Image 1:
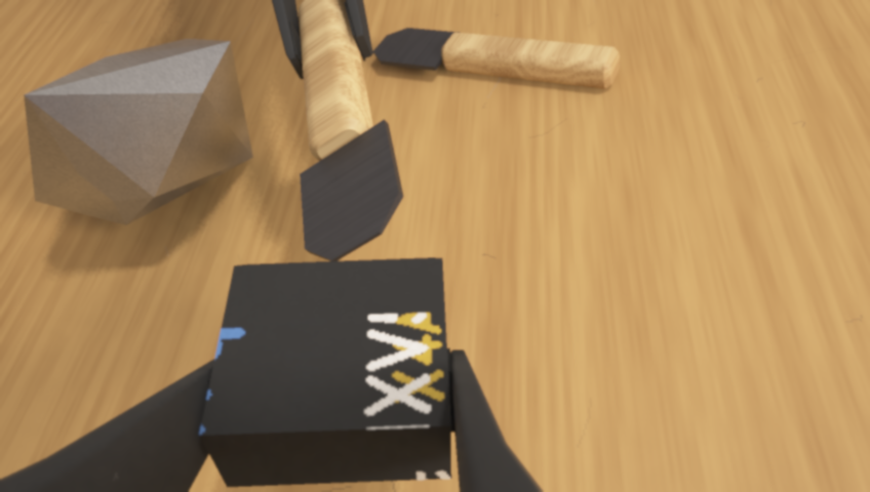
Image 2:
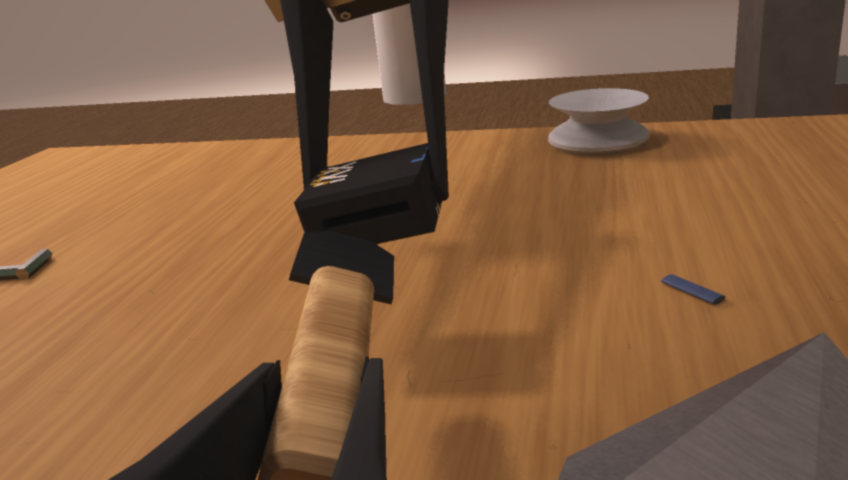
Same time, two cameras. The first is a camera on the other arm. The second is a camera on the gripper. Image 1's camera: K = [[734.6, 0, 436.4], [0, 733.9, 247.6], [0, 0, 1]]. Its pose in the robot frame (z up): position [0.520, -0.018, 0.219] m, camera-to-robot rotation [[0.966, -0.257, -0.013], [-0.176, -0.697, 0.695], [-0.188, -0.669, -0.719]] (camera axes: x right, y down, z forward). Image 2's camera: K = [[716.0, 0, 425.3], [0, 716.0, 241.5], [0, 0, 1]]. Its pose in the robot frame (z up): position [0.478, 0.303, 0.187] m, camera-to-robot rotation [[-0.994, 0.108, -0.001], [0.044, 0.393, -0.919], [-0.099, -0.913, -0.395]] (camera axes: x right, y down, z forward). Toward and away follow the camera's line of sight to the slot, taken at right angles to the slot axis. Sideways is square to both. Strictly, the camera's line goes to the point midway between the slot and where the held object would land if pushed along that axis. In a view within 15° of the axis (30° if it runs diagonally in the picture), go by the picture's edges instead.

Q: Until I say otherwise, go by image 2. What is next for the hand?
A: Tilt the held scraper's back end 6.8° to the left and 4.3° away from the viewer, pivoting on its tip. Turn it 31.2° anticlockwise, as seen from its back end. Move the held scraper 0.10 cm to the right and 0.37 cm toward the viewer. Then guide it straight in.
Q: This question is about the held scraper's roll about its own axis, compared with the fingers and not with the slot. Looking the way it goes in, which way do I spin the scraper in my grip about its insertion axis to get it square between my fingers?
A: Counterclockwise
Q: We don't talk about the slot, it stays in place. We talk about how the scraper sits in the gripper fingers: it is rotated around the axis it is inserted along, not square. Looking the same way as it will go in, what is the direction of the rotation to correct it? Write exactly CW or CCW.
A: CCW
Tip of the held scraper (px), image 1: x=356, y=247
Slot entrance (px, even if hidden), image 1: x=337, y=282
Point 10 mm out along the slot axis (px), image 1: x=340, y=247
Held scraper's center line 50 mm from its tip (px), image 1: x=339, y=117
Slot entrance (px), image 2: x=365, y=215
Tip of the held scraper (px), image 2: x=350, y=237
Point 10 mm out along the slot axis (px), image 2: x=359, y=227
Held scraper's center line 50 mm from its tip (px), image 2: x=336, y=315
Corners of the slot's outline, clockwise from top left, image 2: x=322, y=220, x=406, y=201, x=409, y=210, x=325, y=229
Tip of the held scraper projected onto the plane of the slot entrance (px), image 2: x=357, y=223
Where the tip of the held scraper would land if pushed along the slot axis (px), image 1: x=354, y=287
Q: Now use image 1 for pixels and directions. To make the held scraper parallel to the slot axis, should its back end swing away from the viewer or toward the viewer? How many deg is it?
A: Toward, 2.7°
